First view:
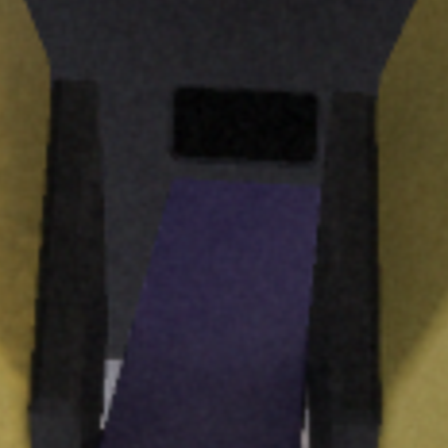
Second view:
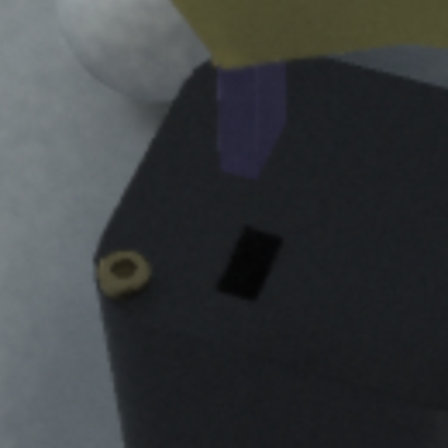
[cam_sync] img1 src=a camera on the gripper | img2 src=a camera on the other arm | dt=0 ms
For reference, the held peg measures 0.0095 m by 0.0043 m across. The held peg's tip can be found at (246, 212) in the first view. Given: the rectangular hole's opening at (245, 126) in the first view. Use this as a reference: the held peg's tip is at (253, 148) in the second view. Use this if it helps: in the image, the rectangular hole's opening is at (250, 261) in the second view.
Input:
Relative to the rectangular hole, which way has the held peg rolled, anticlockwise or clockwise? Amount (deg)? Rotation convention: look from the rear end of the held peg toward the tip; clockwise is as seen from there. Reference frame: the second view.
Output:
0 degrees

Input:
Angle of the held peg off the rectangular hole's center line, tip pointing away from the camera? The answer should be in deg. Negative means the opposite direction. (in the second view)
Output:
-2

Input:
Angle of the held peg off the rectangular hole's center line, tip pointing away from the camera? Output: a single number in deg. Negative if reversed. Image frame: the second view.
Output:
-2

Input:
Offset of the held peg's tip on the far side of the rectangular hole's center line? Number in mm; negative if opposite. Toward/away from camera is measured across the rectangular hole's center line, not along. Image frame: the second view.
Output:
-1

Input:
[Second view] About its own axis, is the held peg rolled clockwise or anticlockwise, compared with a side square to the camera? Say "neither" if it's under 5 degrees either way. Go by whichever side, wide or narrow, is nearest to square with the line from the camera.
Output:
clockwise
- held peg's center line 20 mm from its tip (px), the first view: (225, 333)
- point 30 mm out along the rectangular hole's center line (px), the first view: (236, 278)
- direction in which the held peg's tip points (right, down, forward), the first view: [0.02, -0.50, 0.87]
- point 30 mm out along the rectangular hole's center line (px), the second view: (244, 86)
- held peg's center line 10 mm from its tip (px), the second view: (252, 81)
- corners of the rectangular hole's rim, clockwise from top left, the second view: (245, 224), (284, 235), (255, 300), (215, 289)
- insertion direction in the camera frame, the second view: [0.02, 0.51, 0.86]
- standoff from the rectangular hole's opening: 21 mm
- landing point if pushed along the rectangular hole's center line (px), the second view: (257, 267)
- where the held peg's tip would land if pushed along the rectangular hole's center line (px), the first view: (252, 113)

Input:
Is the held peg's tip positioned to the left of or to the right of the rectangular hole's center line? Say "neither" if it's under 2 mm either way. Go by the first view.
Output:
neither
